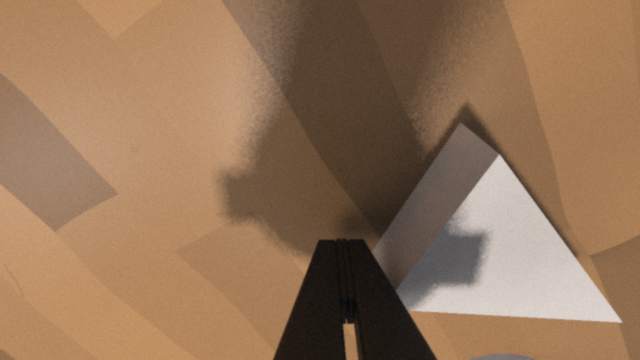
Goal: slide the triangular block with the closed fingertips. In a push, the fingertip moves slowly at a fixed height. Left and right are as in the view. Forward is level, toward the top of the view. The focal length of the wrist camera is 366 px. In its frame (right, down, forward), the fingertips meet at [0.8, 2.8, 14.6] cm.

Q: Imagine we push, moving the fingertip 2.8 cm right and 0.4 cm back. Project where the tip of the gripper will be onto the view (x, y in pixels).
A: [410, 257]

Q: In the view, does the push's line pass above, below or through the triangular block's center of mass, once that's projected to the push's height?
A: Below it

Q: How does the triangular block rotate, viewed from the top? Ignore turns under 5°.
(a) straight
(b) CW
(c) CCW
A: c
